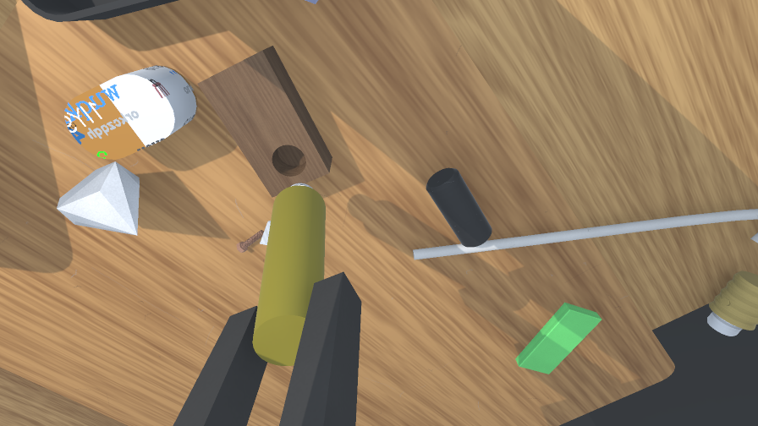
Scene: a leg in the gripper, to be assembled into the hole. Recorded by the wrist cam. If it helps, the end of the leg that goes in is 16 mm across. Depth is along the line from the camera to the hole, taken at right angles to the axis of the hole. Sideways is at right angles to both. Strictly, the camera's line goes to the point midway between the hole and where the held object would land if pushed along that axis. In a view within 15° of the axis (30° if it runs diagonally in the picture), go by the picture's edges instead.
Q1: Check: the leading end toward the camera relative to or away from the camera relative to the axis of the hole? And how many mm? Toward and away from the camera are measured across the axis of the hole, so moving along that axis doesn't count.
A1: 10.6 mm away
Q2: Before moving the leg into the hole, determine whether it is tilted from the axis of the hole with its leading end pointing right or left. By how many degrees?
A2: 4° left
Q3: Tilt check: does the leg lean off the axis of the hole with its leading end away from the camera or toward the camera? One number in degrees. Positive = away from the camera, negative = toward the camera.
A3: 6
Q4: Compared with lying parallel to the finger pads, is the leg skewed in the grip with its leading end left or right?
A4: left
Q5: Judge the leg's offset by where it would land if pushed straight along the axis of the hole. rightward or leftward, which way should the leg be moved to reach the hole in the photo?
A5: leftward
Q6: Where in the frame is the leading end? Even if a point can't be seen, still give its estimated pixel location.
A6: [300, 197]
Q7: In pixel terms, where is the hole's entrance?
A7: [289, 161]
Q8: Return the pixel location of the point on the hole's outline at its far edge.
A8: [284, 175]
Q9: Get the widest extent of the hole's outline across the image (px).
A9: 35
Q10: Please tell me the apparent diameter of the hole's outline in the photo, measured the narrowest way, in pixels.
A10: 30
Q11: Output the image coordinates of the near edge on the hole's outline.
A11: [294, 146]
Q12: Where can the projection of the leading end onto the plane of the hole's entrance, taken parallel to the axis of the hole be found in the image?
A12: [304, 186]
